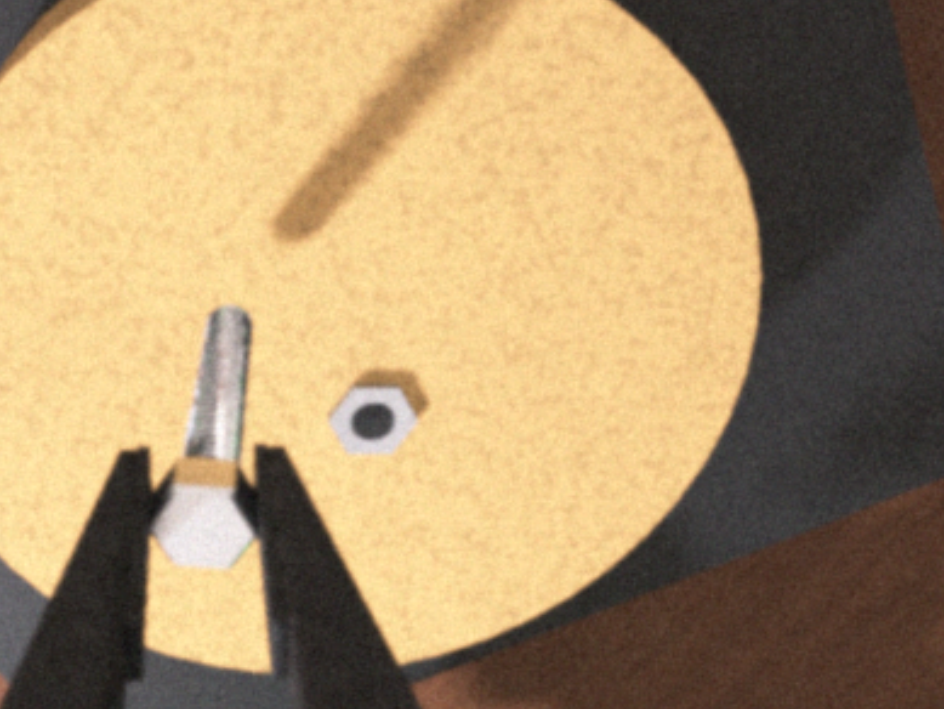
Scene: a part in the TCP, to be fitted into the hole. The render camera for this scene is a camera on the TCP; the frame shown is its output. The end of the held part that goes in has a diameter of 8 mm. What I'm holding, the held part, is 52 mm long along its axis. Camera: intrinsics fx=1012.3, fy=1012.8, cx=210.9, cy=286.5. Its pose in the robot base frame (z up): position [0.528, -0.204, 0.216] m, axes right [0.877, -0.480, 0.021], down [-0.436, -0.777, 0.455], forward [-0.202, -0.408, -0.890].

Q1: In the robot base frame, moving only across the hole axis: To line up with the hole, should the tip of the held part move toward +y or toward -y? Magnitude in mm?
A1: -y, 35.1 mm
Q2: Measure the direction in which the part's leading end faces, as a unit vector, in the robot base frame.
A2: [0.09, -0.05, -0.99]
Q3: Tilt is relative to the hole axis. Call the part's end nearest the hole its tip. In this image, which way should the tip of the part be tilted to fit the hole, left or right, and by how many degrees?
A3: Left, 6 degrees
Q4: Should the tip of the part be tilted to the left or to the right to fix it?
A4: The tip should be tilted to the left.
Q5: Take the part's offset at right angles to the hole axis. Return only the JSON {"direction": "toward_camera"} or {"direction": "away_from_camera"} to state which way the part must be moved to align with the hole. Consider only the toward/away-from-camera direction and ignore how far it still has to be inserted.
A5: {"direction": "away_from_camera"}
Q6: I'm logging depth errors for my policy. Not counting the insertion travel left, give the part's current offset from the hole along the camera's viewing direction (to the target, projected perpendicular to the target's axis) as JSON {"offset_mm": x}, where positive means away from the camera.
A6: {"offset_mm": -30.3}
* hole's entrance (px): (373, 421)
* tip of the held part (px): (230, 323)
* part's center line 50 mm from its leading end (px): (203, 520)
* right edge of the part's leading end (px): (252, 320)
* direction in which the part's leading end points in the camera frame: [0.08, -0.45, 0.89]
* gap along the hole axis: 7.7 mm
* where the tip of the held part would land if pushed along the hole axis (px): (228, 302)
